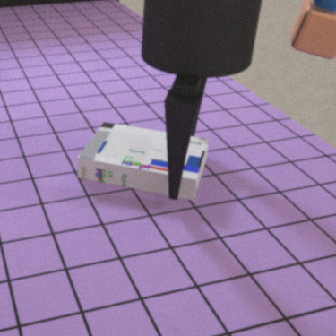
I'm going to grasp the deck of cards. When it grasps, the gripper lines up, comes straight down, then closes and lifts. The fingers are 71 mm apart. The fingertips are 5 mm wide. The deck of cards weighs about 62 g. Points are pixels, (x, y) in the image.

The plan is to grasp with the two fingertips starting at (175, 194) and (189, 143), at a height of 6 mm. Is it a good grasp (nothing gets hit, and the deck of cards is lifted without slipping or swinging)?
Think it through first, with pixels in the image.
Way in: clear.
The fingers overlap it by 10 mm from their tips.
Width at the pads: 57 mm
Once gripped, the pads press on it head-on.
Weight: about 62 g
Center of mass: (144, 157), 28 mm horizontally from the middle of where it's gripped
The pads can hold that.
Answer: Yes
